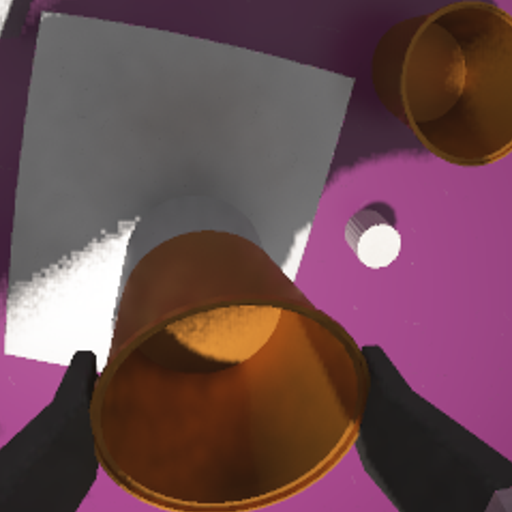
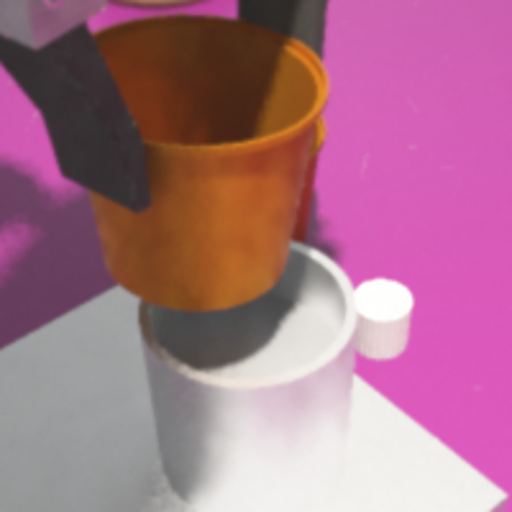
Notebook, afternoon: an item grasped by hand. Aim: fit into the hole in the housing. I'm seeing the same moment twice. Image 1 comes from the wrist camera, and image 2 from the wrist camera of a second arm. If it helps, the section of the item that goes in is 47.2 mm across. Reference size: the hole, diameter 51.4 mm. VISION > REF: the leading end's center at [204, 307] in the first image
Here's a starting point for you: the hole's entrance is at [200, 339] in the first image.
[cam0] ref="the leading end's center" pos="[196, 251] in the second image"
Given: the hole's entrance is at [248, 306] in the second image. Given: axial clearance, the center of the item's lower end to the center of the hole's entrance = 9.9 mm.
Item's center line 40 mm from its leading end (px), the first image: [227, 397]
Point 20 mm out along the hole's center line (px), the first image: [203, 376]
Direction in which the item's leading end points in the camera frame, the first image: [-0.10, -0.46, 0.88]
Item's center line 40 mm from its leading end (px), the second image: [195, 112]
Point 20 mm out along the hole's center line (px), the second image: [245, 247]
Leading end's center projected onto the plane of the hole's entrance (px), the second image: [199, 279]
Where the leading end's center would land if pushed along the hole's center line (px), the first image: [202, 291]
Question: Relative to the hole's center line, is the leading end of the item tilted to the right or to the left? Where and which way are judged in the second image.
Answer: Left
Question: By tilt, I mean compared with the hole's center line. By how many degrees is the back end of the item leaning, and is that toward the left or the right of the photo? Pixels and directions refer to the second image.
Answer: 4.0°, toward the right.
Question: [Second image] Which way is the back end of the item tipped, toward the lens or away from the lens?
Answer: Away from the lens
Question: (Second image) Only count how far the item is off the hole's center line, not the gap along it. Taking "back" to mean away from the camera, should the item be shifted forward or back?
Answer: forward
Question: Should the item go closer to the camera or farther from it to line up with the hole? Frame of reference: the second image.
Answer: Closer
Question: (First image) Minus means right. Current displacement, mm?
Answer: -2 mm
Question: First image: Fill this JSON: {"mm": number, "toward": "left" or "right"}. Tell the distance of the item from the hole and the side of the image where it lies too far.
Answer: {"mm": 2, "toward": "right"}
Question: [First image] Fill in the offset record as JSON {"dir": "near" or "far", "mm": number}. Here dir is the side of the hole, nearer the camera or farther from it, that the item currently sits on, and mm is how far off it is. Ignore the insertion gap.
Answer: {"dir": "near", "mm": 17}
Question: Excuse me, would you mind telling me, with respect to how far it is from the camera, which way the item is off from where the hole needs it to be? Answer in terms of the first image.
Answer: Too near the camera
